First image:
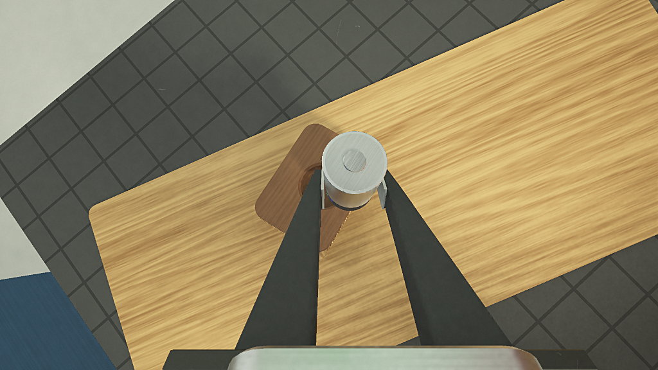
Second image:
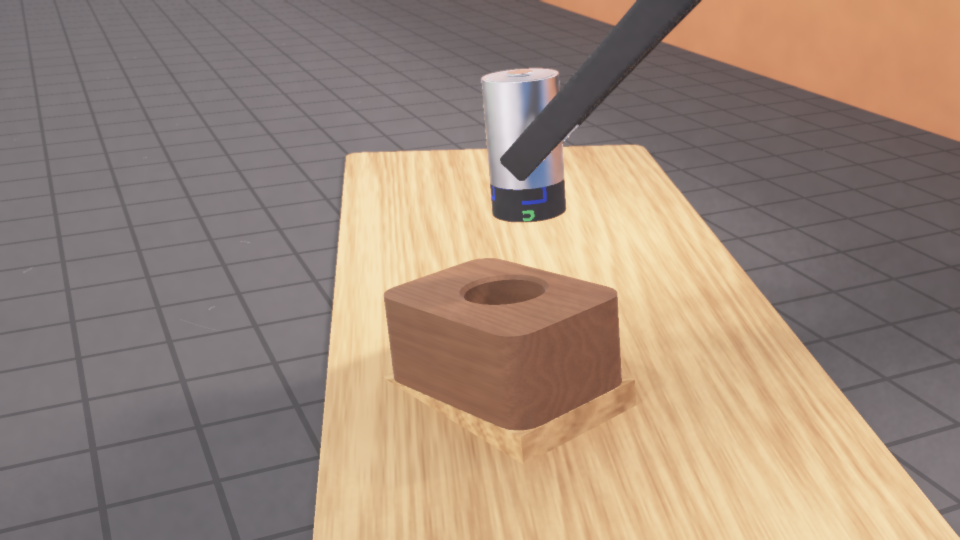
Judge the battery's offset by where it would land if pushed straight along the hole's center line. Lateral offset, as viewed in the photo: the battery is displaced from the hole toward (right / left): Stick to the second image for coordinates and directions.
Right
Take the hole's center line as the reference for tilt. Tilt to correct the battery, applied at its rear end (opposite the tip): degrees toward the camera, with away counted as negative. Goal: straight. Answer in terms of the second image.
-2°
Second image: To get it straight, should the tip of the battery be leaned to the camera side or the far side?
Lean it 2° to the camera side.
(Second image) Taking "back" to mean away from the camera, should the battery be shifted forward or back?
forward
